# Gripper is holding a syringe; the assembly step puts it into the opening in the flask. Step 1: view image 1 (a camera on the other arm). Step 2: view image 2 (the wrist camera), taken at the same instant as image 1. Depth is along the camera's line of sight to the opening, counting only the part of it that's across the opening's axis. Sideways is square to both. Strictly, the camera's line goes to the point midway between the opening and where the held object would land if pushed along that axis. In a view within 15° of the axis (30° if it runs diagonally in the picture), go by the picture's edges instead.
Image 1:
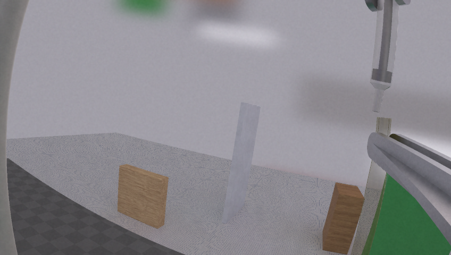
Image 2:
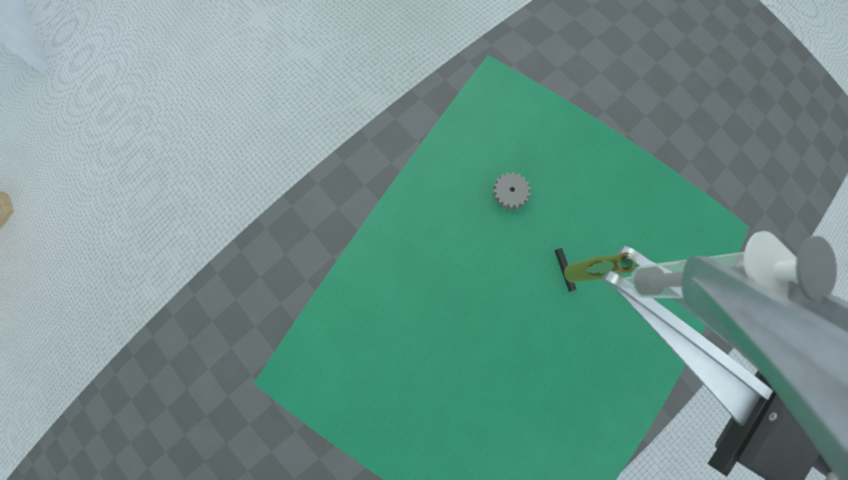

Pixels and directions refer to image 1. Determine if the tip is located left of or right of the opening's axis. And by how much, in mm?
Left, 6 mm
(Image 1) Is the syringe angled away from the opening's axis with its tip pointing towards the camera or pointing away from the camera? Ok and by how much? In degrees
Away, 4°
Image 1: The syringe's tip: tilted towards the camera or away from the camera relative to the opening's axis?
Away
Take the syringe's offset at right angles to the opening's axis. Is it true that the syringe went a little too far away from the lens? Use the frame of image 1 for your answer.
No
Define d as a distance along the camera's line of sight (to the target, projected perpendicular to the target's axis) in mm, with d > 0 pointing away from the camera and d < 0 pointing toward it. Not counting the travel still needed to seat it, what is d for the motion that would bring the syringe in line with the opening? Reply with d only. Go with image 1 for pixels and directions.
7
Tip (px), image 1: x=375, y=111
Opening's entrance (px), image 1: x=384, y=117
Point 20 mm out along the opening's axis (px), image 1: x=385, y=84
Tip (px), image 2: x=626, y=282
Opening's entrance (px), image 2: x=626, y=262
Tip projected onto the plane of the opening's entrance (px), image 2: x=623, y=283
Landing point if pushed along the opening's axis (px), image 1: x=375, y=117
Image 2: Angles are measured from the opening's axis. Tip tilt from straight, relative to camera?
9° toward the camera.
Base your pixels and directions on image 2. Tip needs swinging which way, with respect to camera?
Away from the camera.
